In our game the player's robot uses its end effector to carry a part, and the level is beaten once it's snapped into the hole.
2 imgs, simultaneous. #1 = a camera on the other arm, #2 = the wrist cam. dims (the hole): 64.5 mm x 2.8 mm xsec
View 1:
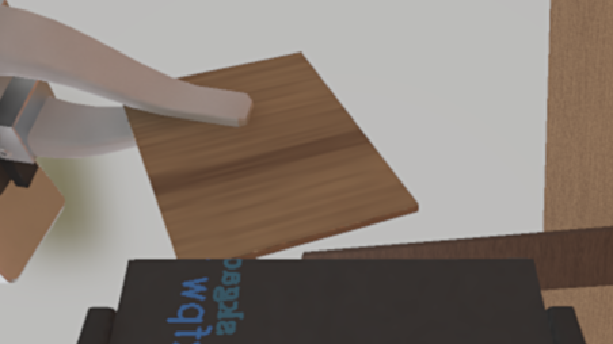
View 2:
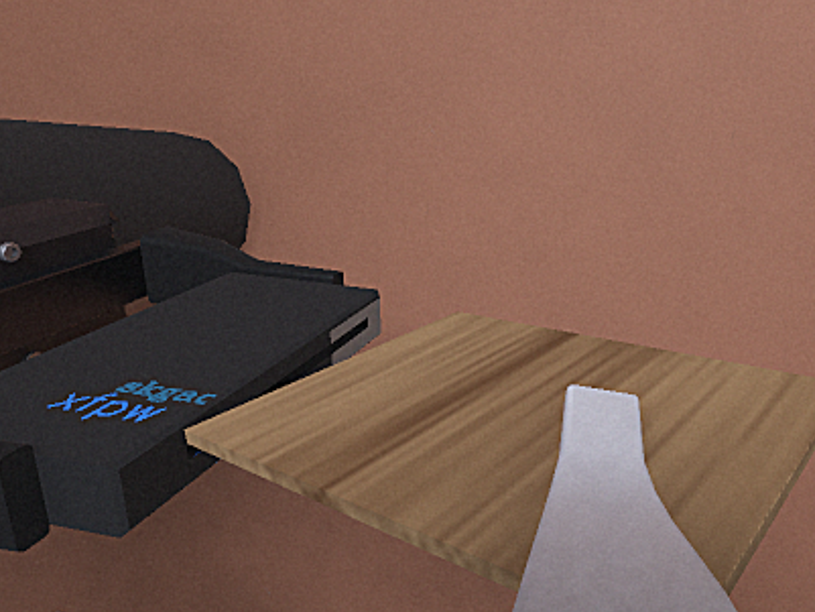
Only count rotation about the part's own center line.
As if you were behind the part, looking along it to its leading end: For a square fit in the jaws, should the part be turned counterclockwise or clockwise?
Clockwise
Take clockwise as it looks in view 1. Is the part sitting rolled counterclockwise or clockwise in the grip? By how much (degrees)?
3.5 degrees clockwise
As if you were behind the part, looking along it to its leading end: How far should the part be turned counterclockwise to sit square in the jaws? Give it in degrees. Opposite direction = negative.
-3.5
